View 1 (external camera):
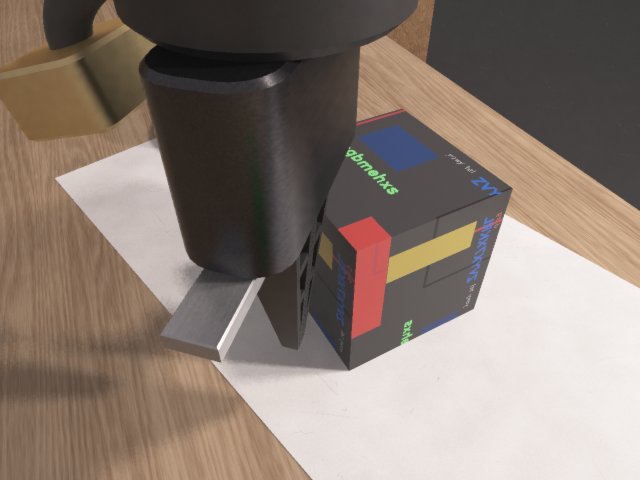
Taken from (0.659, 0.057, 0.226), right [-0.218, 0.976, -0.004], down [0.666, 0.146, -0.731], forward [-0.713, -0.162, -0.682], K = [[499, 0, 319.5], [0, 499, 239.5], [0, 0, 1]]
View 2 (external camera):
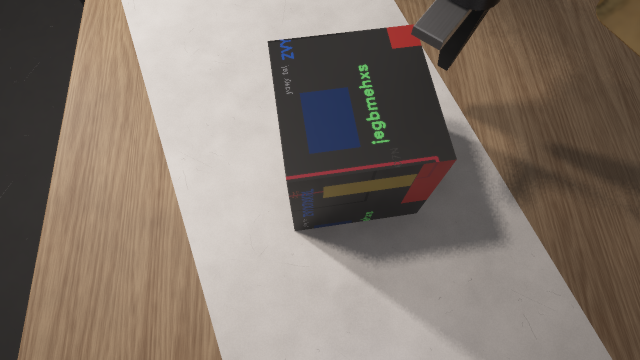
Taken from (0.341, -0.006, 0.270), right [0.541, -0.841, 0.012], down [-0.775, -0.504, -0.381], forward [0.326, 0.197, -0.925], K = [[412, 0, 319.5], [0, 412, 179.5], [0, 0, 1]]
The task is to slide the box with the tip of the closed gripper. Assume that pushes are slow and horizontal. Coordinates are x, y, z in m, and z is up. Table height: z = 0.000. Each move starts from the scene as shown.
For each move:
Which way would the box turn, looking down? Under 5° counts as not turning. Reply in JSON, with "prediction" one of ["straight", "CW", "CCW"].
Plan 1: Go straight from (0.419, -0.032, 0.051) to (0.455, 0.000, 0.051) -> {"prediction": "CCW"}
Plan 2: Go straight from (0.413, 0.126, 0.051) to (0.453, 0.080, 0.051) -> {"prediction": "CW"}
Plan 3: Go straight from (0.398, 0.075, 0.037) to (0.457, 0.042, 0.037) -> {"prediction": "straight"}
